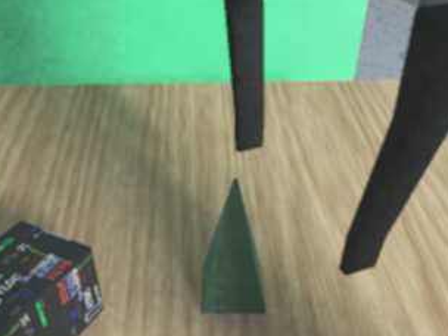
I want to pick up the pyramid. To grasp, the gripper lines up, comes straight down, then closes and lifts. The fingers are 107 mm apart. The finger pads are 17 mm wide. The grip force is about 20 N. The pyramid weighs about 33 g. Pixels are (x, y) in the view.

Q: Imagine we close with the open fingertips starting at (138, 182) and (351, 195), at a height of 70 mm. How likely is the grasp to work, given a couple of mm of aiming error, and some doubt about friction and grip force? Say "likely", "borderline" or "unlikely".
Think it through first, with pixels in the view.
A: Way in: clear.
The fingers overlap it by 7 mm from their tips.
Width at the pads: 5 mm
Once gripped, the pads press on it about 15° from head-on.
Weight: about 33 g
Center of mass: (233, 264), 0 mm horizontally from the middle of where it's gripped
The pads can hold that.
Answer: likely
